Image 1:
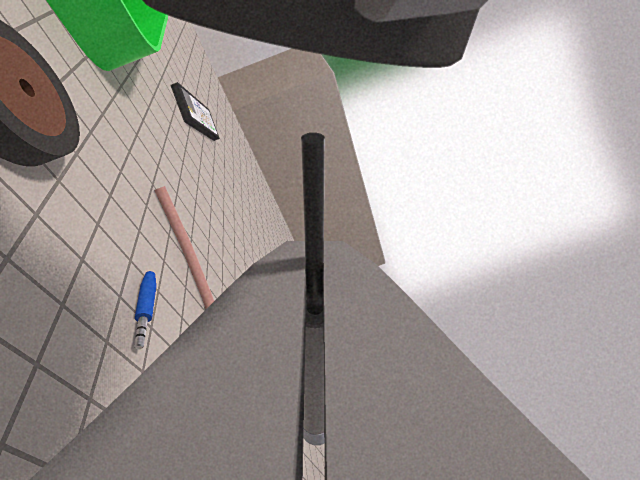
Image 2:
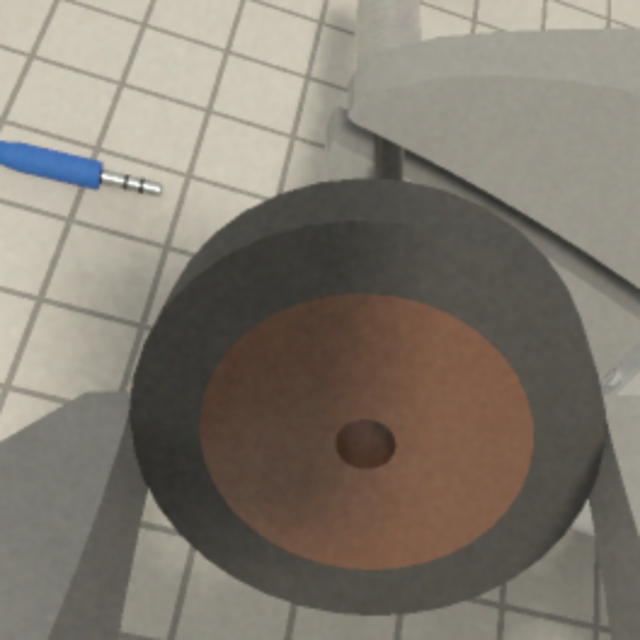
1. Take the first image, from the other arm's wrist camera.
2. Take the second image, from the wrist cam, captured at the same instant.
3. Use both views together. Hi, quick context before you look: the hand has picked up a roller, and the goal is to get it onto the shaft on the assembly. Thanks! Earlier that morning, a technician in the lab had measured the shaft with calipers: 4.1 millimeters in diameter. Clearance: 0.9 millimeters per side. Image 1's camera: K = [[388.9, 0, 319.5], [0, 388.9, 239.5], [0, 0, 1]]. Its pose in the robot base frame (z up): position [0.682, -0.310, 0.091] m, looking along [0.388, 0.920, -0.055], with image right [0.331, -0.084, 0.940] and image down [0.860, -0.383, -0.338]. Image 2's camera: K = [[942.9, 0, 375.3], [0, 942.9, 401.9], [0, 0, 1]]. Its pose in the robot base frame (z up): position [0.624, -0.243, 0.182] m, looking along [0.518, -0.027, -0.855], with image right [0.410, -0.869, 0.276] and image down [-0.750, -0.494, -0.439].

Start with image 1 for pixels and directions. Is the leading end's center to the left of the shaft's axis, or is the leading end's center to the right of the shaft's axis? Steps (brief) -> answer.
Leading end at (306, 27), shaft at (312, 137)
Gap along the axis ≈ 16.7 mm
Pushed straight on, it lands at (308, 133)
Its miss has a component of 4.3 px to the left
Scale that way ≈ 5.72 px/mm
Offset = 4.3 / 5.72 = 0.8 mm
Answer: Left
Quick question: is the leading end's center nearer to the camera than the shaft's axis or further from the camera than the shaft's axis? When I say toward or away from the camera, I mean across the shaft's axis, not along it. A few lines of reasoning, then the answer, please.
Image 1: leading end at (306, 27), shaft at (312, 137)
Image 2: leading end at (371, 383), shaft at (389, 286)
Let g be the gap along the axis, d the offset away from image 1's camera, and s the offset to the right in image 1
s ≈ -0.8 mm
In image 1 it looks 15.7 mm out along the axis: 0.89 g + 0.45 d = 15.7
In image 2 it looks -2.0 mm across the axis (right is positive): -0.89 d + 0.46 s = -2.0
Solving: g = 16.7 mm, d = 1.8 mm
Answer: Further
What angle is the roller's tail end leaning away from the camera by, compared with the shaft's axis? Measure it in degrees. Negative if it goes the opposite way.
8
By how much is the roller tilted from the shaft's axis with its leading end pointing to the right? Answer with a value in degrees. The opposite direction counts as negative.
-11
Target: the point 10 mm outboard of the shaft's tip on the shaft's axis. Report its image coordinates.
(312, 78)
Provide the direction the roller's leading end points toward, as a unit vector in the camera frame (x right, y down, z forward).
[-0.18, 0.82, 0.55]
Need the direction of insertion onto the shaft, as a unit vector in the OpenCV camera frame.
[0.00, 0.75, 0.66]
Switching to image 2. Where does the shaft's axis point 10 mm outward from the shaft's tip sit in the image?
(389, 342)
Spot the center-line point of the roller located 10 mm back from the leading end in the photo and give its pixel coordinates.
(366, 436)
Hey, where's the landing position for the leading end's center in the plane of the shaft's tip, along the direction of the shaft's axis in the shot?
(372, 285)
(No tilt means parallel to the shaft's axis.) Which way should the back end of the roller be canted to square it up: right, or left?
It should be canted right.
